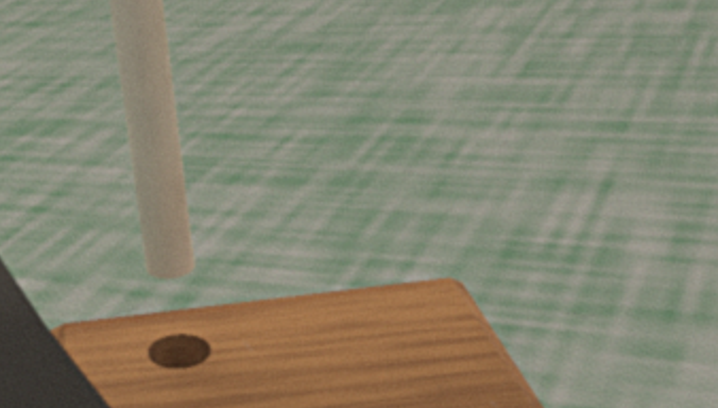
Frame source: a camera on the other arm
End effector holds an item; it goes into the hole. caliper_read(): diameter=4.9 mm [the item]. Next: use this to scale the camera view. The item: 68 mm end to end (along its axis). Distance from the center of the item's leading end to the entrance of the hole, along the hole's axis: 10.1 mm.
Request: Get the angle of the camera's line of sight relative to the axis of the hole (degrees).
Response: 57°
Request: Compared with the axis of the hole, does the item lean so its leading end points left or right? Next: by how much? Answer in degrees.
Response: Right, 1°
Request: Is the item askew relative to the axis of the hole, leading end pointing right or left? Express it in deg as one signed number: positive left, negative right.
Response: -1
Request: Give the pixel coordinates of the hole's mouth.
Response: (179,351)
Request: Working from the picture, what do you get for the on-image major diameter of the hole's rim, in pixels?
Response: 64 px
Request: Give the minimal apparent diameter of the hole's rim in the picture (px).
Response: 35 px
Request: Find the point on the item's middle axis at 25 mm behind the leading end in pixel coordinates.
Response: (141,39)
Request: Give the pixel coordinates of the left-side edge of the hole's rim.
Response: (147,353)
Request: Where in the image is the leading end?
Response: (170,266)
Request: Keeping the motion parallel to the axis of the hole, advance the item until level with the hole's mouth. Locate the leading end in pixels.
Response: (179,350)
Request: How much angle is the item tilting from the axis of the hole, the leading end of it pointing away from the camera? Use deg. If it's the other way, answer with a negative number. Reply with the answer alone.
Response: +1
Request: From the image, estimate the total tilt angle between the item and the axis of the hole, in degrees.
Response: 2°
